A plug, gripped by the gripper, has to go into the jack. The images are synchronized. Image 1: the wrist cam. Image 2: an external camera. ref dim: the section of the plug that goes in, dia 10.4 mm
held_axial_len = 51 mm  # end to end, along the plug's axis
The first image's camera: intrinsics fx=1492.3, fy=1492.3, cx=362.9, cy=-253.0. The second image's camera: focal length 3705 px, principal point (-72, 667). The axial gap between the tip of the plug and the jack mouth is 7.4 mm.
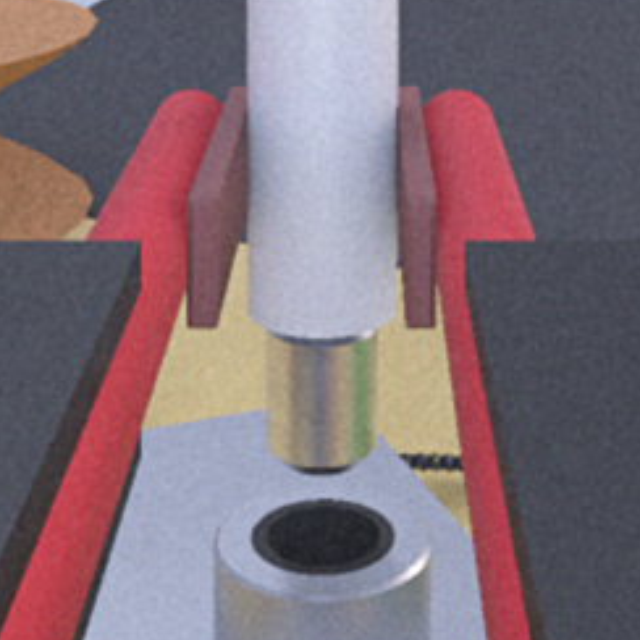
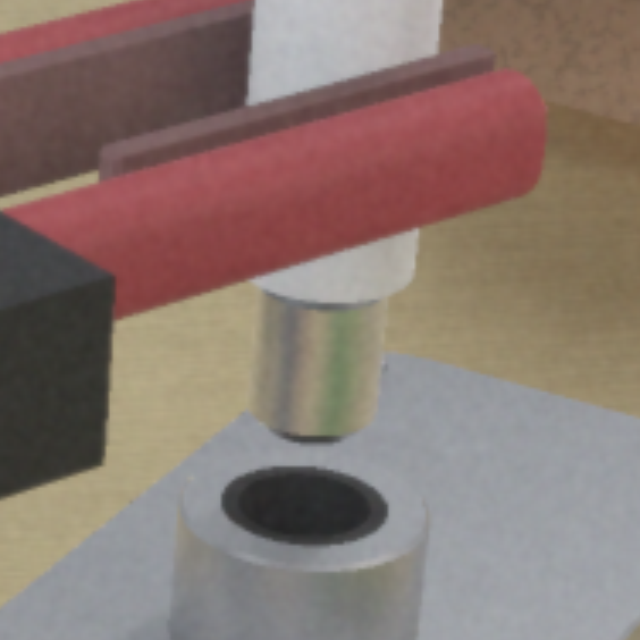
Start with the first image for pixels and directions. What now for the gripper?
It's lined up and straight, so guide it straight in.
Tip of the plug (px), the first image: (322, 457)
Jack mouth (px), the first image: (323, 535)
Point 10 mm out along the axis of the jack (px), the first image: (323, 429)
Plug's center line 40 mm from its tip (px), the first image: (322, 32)
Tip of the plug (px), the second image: (310, 423)
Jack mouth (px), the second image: (304, 505)
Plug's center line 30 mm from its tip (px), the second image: (341, 72)
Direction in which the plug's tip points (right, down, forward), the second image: [-0.03, 0.86, 0.51]
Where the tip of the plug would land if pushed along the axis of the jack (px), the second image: (302, 505)
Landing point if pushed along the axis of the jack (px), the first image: (322, 536)
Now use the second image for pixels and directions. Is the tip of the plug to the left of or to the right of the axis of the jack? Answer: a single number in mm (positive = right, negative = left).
0
